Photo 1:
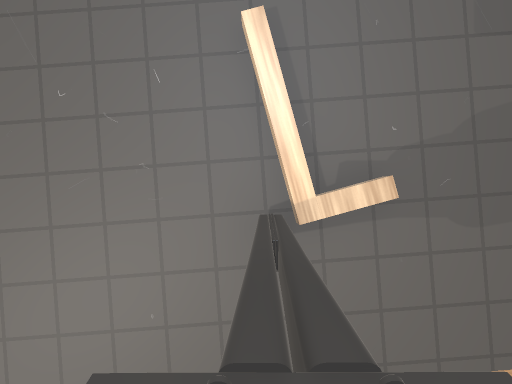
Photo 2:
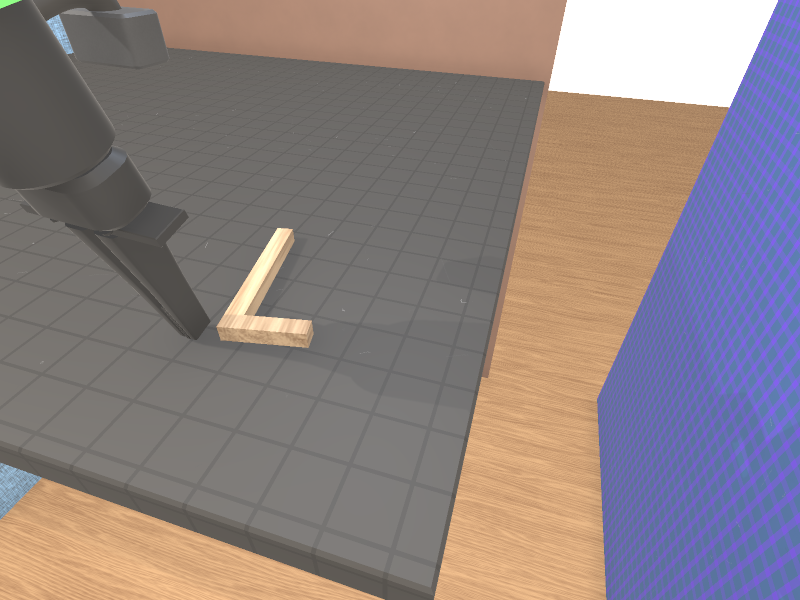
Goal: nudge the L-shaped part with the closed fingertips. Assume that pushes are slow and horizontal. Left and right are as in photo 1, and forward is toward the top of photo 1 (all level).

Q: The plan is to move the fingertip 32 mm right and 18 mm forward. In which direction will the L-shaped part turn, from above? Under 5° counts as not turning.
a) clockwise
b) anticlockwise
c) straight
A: b

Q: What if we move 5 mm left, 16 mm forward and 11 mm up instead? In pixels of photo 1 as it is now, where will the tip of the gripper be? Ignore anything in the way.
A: (263, 202)

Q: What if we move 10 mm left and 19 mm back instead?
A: (254, 256)

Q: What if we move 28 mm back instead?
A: (270, 271)

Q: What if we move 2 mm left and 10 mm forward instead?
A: (268, 211)

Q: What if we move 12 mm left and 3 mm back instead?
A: (251, 231)

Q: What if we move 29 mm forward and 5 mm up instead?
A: (271, 179)
